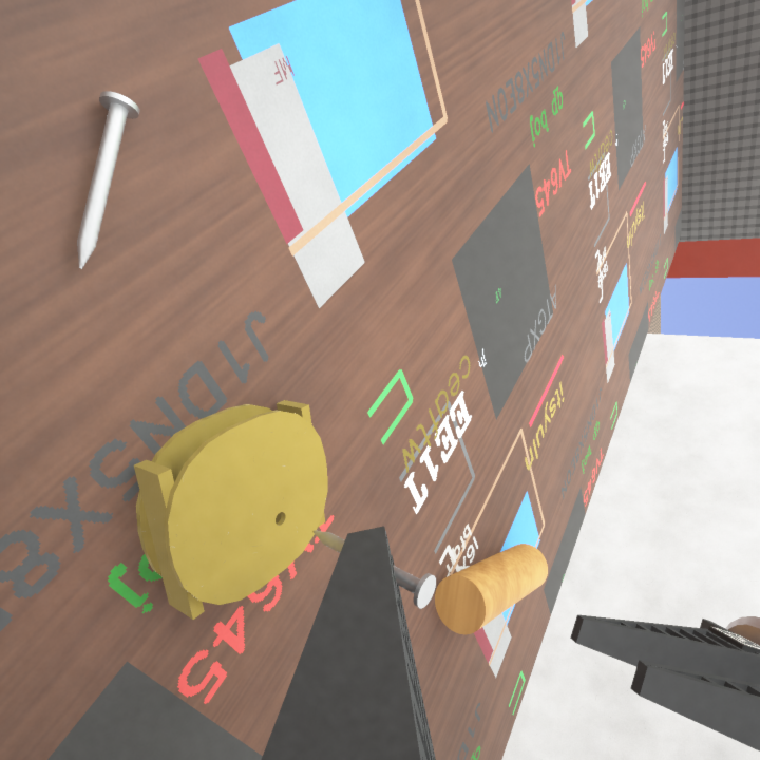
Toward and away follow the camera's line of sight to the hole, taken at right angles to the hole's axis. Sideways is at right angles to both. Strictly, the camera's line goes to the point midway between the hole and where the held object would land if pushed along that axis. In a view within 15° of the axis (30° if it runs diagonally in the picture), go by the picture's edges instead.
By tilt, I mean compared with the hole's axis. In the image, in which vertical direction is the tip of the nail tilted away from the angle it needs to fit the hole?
Up
